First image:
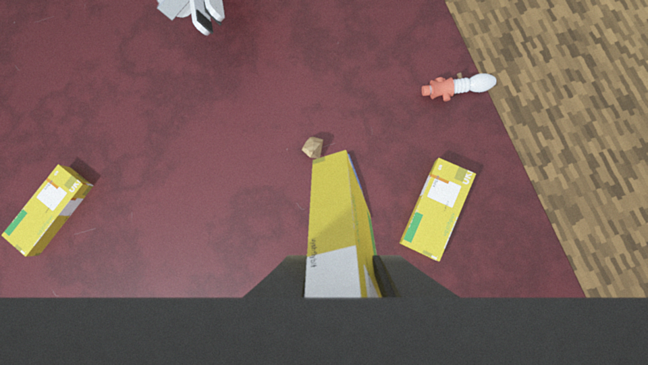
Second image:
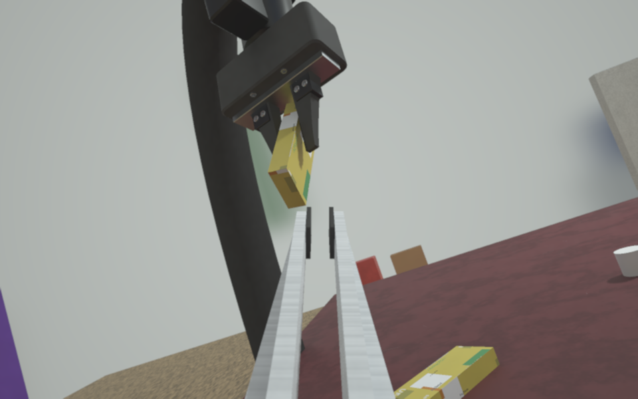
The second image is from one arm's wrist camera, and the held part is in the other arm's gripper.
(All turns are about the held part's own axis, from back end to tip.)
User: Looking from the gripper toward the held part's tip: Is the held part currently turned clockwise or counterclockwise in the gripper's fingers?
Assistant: Counterclockwise
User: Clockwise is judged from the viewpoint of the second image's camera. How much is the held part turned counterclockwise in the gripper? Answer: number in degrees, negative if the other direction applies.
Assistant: -19.7
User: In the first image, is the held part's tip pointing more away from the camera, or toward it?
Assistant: Away
